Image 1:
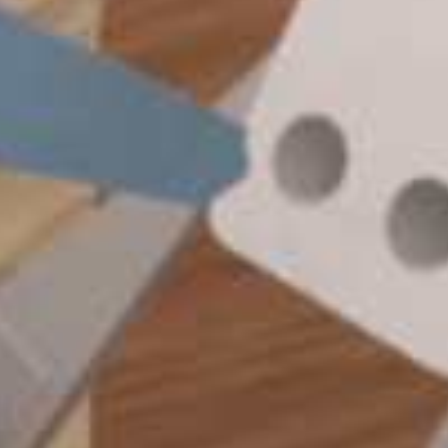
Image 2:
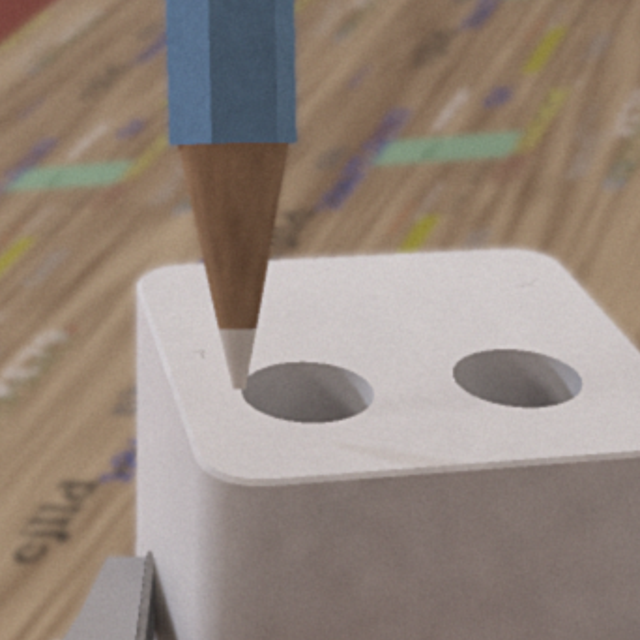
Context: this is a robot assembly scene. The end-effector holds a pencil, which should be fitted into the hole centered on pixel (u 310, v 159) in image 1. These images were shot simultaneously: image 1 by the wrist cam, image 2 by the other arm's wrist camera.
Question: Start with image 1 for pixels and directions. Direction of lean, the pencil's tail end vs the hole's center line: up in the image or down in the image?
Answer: Up
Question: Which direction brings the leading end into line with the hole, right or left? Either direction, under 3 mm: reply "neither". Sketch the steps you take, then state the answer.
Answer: Leading end at (247, 172), hole at (310, 159)
Gap along the axis ≈ 2.3 mm
Pushed straight in, it lands at (256, 166)
Its miss has a component of 52.3 px left
Scale that way ≈ 8.17 px/mm
Offset = 52.3 / 8.17 = 6.4 mm
Answer: Right
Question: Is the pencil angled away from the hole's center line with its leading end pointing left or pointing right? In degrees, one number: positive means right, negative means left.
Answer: -9
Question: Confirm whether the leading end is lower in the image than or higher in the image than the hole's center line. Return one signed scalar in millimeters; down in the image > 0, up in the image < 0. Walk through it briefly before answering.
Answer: Leading end at (247, 172), hole at (310, 159)
Gap along the axis ≈ 2.3 mm
Pushed straight in, it lands at (256, 166)
Its miss has a component of 8.9 px down in the image
Scale that way ≈ 10.03 px/mm
Offset = 8.9 / 10.03 = 0.9 mm
Answer: 0.9
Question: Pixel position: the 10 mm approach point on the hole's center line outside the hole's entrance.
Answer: (271, 186)
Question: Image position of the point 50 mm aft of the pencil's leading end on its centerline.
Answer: (87, 115)
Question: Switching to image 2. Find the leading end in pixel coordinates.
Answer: (239, 388)
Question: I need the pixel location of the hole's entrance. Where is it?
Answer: (307, 391)
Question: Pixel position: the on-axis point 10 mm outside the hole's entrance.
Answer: (314, 258)
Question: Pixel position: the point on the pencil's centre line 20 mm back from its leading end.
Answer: (232, 85)
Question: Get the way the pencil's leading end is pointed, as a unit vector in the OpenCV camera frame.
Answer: [0.02, 0.99, 0.10]
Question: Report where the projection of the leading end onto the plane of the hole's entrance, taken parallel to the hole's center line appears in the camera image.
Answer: (238, 418)
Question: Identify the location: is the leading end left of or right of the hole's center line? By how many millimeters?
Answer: Left, 4.7 mm
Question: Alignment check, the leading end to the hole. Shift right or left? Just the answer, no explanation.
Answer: Right
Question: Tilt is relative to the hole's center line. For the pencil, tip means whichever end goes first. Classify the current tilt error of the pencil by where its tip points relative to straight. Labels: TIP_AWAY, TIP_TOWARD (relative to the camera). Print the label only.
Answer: TIP_TOWARD
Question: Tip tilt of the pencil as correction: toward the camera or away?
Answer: As correction, the tip should be tilted 21° away from the camera.
